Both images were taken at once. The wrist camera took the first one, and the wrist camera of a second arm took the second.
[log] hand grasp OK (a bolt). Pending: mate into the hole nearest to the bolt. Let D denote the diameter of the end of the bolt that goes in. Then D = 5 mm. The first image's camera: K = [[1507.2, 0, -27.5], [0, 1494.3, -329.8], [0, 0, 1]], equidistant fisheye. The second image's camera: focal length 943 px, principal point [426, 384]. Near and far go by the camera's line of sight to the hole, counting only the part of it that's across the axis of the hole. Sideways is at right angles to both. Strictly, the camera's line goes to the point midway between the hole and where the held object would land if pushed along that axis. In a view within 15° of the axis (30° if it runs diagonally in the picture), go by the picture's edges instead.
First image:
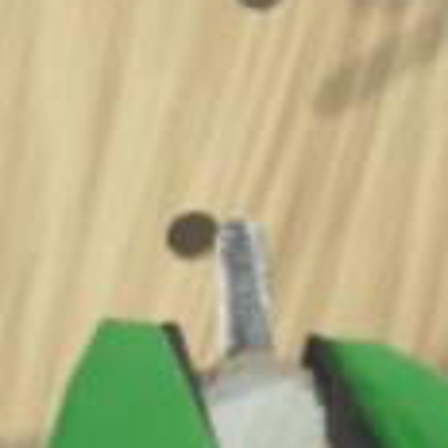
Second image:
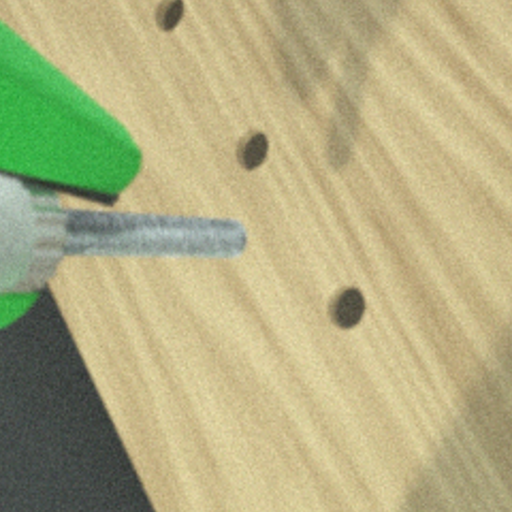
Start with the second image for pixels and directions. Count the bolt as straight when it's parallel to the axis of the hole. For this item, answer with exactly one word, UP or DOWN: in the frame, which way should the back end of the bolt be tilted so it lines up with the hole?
UP
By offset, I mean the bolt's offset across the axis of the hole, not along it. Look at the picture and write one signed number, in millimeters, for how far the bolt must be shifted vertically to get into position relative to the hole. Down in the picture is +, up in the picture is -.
+5 mm
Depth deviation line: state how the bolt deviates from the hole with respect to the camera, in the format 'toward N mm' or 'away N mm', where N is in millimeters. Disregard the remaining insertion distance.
away 6 mm
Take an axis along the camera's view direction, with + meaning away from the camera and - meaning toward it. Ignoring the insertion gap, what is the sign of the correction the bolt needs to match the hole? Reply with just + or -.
-
